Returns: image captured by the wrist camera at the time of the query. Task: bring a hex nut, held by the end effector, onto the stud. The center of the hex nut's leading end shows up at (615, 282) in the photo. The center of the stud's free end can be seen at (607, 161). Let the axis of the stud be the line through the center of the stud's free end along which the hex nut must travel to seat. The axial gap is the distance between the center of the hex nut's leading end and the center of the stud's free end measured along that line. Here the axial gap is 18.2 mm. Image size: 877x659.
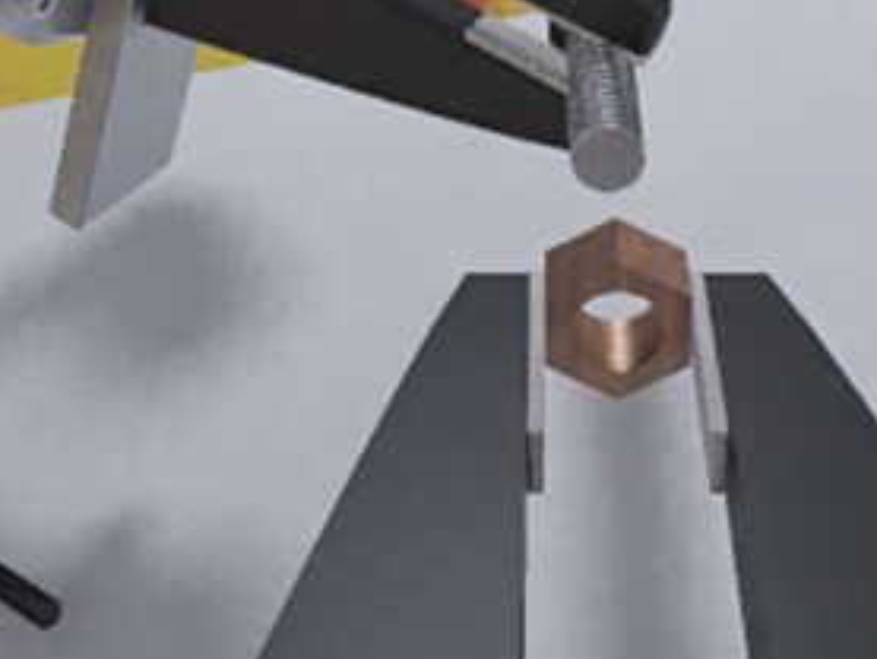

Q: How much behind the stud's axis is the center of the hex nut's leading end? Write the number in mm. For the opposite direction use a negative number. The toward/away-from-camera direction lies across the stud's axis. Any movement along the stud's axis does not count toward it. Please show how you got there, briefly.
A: Leading end at (615, 282), stud at (607, 161)
Gap along the axis ≈ 18.2 mm
Pushed straight on, it lands at (607, 178)
Its miss has a component of 17.5 px away from the viewer
Scale that way ≈ 8.58 px/mm
Offset = 17.5 / 8.58 = 2.0 mm
Answer: +2.0
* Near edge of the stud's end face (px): (605, 128)
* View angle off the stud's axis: 30 degrees
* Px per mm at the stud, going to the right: 9.7
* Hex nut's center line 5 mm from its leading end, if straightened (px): (617, 316)
